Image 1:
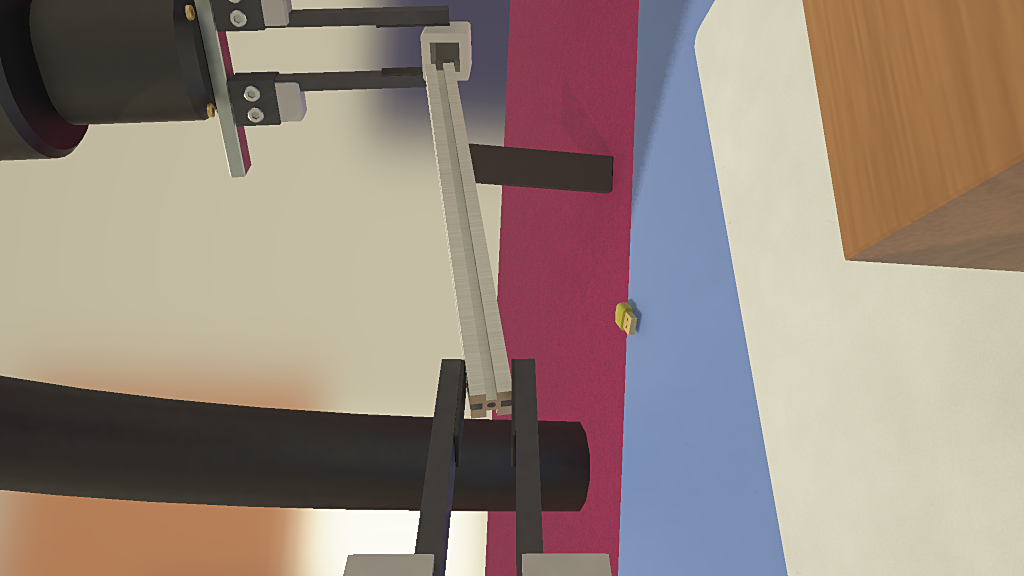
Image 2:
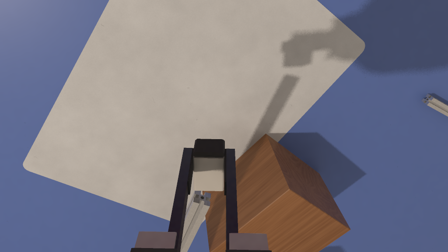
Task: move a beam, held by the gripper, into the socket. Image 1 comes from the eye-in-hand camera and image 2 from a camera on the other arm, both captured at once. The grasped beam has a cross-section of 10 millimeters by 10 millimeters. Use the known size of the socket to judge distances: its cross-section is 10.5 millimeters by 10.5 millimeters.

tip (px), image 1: (439, 76)
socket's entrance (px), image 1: (445, 57)
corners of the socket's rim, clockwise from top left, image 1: (429, 42), (459, 42), (460, 72), (431, 72)
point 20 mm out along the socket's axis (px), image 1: (440, 71)
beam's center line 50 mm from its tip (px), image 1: (454, 168)
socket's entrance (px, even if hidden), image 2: (209, 182)
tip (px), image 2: (202, 197)
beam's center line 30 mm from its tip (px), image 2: (187, 228)
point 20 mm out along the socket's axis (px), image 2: (209, 209)
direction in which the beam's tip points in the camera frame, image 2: [0.34, -0.77, -0.54]
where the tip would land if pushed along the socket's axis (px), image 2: (202, 183)
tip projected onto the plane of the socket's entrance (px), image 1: (442, 68)

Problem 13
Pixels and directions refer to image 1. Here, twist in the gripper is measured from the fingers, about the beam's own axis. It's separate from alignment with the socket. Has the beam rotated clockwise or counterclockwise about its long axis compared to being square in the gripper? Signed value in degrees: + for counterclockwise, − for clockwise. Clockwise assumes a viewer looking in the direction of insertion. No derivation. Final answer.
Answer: -1.5

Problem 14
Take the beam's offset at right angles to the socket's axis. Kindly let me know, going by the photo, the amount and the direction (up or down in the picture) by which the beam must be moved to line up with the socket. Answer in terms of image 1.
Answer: Up, 4.0 mm

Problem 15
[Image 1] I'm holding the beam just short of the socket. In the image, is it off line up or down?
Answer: down

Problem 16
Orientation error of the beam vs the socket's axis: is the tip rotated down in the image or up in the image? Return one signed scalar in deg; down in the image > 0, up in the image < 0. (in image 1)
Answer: -18.7

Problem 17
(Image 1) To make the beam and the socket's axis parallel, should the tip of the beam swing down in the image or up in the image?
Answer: down

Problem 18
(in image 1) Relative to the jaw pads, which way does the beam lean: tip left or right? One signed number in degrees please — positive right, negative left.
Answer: -8.7

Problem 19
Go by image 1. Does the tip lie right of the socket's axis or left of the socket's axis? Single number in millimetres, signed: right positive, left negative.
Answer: -1.1

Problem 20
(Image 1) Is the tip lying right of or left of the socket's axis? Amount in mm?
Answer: left, 1.1 mm

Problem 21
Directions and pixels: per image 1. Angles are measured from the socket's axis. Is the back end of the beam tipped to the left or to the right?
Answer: right

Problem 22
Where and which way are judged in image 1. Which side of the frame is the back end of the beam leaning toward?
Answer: Right

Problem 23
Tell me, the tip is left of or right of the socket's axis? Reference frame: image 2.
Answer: left

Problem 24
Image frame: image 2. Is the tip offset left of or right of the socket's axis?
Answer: left
